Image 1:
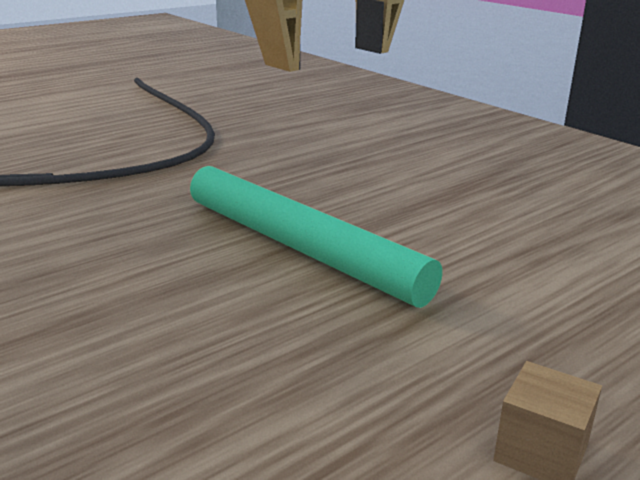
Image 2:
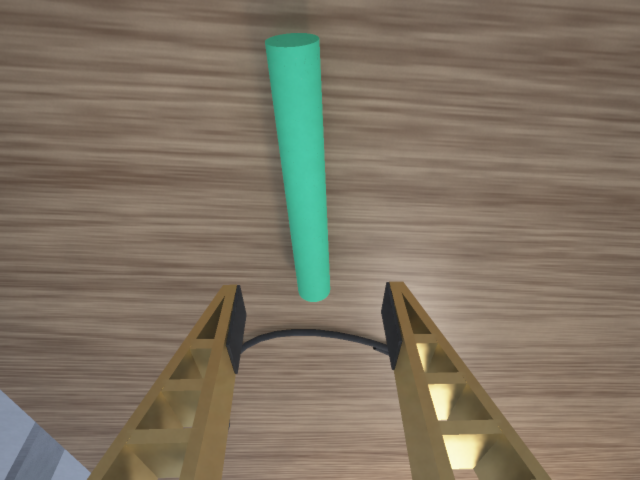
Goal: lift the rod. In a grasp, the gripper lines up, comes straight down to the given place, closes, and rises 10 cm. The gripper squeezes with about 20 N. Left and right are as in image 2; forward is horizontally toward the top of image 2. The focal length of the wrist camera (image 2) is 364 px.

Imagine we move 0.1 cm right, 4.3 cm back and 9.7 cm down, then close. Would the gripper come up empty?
No

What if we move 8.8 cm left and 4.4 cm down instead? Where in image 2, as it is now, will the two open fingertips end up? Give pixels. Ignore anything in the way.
(58, 227) and (173, 225)

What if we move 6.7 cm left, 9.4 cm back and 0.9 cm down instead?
(147, 398) and (240, 396)
